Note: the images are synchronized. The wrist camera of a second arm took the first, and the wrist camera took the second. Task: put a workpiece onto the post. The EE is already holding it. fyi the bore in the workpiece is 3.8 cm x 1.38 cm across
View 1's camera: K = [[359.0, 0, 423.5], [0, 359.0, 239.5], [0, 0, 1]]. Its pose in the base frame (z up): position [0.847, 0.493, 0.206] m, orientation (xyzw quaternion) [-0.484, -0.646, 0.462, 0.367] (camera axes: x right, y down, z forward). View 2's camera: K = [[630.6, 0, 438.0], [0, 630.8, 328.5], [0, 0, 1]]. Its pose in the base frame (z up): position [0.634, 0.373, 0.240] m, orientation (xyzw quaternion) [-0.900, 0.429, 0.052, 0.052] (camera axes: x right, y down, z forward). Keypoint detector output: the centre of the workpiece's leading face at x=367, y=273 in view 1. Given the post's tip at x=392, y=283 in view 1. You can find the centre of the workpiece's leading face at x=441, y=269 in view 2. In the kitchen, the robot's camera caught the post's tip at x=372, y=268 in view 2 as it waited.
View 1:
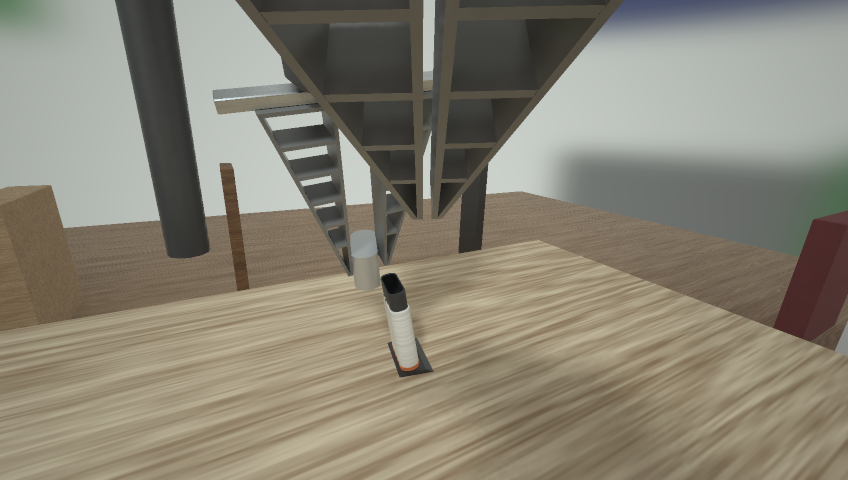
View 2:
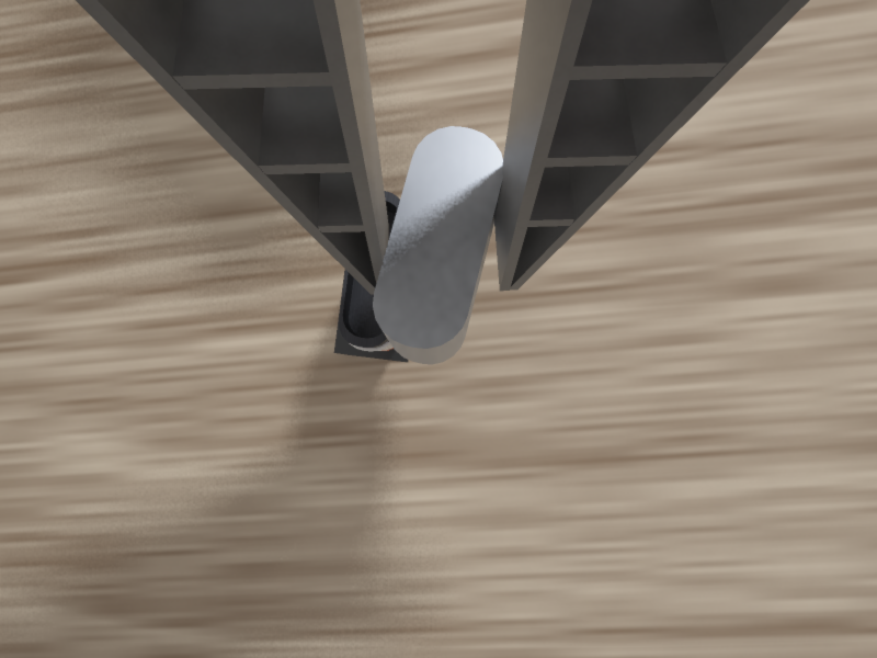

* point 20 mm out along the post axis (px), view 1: x=387, y=257
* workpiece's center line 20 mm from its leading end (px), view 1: x=364, y=247
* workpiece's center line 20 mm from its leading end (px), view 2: x=440, y=240
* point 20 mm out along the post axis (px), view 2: x=364, y=256
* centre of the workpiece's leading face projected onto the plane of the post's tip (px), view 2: x=440, y=276
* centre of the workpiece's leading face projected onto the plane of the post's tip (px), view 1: x=370, y=289
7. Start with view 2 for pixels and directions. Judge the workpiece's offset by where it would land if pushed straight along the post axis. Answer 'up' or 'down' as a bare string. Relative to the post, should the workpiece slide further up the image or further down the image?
up
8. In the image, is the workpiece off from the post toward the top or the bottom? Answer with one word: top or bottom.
bottom
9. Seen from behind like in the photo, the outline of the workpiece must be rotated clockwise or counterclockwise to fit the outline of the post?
counterclockwise
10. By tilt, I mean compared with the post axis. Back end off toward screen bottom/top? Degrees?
Toward screen top, 8°
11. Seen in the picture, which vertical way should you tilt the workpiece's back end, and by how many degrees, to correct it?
Down, 8°
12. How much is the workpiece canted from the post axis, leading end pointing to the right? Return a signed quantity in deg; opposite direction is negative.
3
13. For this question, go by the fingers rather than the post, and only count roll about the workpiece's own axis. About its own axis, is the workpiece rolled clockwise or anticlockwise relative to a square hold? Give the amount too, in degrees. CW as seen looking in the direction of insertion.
clockwise, 16°
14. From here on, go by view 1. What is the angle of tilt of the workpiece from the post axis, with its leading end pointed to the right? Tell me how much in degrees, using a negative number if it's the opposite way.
-5
